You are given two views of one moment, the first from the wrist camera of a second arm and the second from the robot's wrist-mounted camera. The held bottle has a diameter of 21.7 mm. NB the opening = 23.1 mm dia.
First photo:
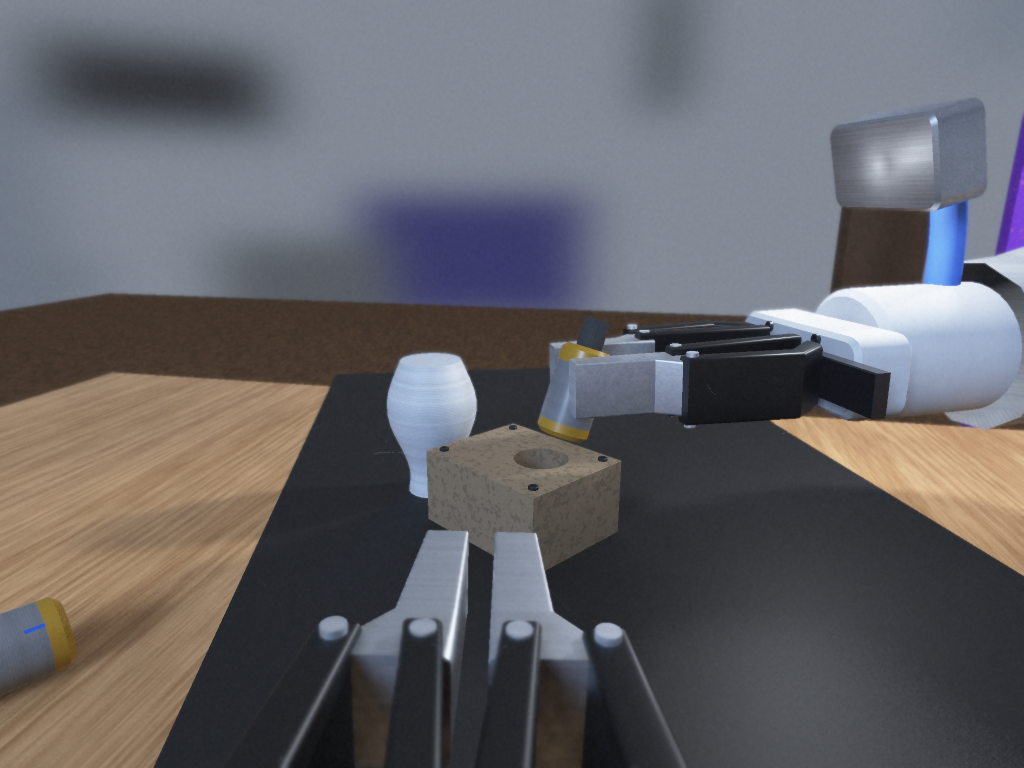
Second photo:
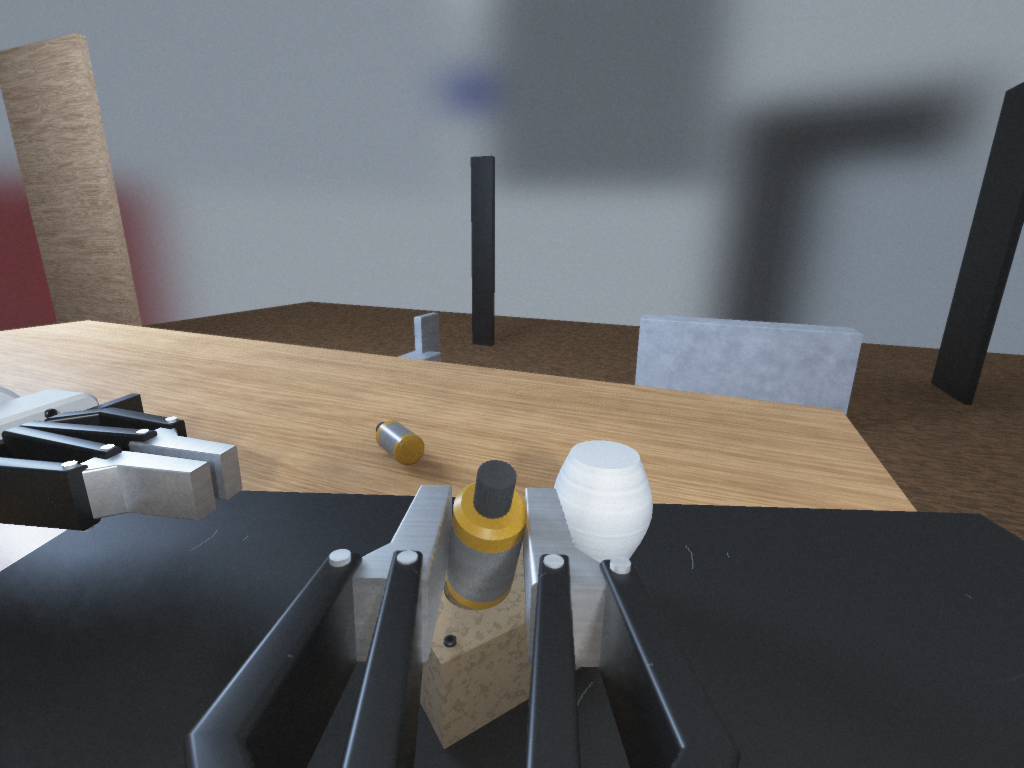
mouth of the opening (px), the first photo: (541, 458)
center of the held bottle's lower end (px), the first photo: (560, 435)
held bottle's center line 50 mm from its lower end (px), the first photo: (597, 320)
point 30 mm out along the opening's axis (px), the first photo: (542, 389)
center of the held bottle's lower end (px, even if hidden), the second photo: (479, 580)
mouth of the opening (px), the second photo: (476, 586)
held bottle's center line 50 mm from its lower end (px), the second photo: (497, 474)
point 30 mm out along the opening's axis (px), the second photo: (476, 510)
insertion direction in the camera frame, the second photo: [-0.01, 0.96, 0.27]
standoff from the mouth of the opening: 9.2 mm
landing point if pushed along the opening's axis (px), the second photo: (479, 604)
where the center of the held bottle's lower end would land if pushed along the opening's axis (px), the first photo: (560, 455)
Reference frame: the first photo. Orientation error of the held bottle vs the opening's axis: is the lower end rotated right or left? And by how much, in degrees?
left, 16.4 deg
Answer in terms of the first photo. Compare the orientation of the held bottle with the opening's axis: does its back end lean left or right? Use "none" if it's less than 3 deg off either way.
right
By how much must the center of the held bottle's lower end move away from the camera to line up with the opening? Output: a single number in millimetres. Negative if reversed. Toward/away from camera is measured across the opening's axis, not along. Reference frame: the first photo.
-3.5
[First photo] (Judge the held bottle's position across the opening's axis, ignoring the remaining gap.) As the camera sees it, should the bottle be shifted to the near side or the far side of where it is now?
the near side
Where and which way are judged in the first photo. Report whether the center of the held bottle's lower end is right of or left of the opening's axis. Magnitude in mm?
right, 8.0 mm
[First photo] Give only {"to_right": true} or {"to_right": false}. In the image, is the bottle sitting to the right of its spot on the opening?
{"to_right": true}
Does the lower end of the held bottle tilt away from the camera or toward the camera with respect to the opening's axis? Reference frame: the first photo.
toward
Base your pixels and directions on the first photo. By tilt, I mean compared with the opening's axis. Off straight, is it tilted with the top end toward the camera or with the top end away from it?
Top away
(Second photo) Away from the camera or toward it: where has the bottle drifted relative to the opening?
Toward it
